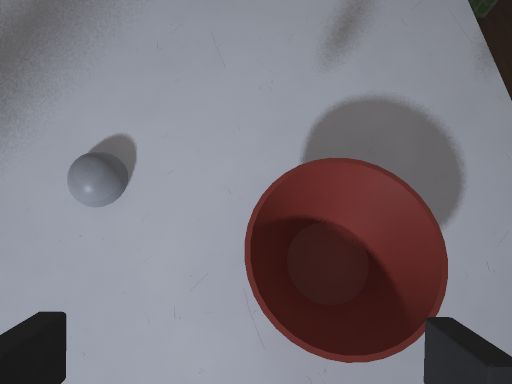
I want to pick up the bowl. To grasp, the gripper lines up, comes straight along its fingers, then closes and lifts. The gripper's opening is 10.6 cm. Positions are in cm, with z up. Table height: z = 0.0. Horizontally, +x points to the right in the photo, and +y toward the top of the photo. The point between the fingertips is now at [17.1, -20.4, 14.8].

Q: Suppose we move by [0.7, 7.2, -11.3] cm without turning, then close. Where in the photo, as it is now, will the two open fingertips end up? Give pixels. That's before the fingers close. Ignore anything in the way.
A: [179, 213] and [337, 216]

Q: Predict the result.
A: It swings in the fingers, since they grip too far from its center of mass.
